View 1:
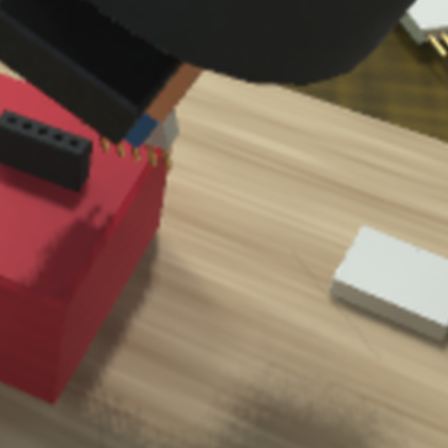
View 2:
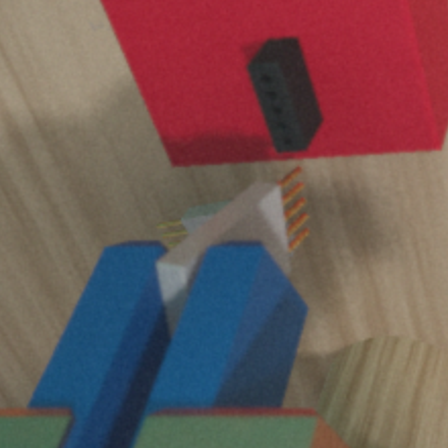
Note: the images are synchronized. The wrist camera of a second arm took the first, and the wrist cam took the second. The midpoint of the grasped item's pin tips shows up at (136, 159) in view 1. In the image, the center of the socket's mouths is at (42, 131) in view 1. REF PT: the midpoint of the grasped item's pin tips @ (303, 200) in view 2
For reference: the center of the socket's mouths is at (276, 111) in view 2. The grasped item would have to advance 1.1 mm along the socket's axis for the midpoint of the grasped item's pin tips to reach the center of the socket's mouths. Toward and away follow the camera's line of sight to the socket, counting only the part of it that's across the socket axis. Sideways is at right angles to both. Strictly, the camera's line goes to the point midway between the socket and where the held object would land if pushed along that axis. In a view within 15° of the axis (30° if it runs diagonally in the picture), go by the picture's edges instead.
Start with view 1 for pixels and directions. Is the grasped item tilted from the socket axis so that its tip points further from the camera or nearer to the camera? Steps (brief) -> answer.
Tip at (136, 159)
10 mm back along its center line: (126, 113)
If it were straight, that would be at (143, 107)
The difference has a component of 5.9 px nearer to the camera
At about 4.6 px/mm, that's 5.9 / 4.6 = 1.3 mm
Its tail end leans asin(1.3 / 10) = 7° that way, so its tip points further from the camera
Answer: further
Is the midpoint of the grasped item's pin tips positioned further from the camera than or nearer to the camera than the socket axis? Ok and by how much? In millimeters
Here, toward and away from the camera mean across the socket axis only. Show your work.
View 1: tip at (136, 159), socket at (42, 131)
View 2: tip at (303, 200), socket at (276, 111)
Let g be the gap along the axis, d the offset away from view 1's camera, and s the offset to the right in view 1
s ≈ 14.1 mm
In view 1 it looks -2.7 mm out along the axis: 0.74 g + 0.67 d - 0.03 s = -2.7
In view 2 it looks 9.0 mm out along the axis: 0.67 g - 0.65 d + 0.37 s = 9.0
Solving: g = 1.1 mm, d = -4.7 mm
Answer: 4.7 mm nearer
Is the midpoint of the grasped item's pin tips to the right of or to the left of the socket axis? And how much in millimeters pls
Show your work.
Tip at (136, 159), socket at (42, 131)
Gap along the axis ≈ 1.1 mm
Pushed straight in, it lands at (136, 164)
Its miss has a component of 96.4 px to the right
Scale that way ≈ 6.85 px/mm
Offset = 96.4 / 6.85 = 14.1 mm
Answer: 14.1 mm right
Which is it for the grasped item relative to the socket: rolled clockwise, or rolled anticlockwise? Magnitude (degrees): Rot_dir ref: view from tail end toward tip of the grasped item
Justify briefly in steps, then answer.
Across its tip, its midline runs from (102, 148) to (171, 169)
Matched to the socket, that would run from (101, 150) to (173, 167)
So it's rolled about 4° clockwise
Answer: 4° clockwise
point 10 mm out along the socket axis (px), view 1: (47, 81)
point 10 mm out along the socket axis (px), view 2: (244, 158)
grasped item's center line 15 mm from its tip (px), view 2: (232, 266)
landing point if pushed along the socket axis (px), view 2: (305, 195)
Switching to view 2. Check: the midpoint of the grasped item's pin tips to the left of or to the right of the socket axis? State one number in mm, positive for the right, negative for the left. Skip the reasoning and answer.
9.2
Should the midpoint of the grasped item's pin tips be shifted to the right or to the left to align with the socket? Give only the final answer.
left
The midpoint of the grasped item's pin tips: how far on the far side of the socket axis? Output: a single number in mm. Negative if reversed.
11.6
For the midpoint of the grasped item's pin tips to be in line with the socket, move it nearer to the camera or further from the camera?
nearer
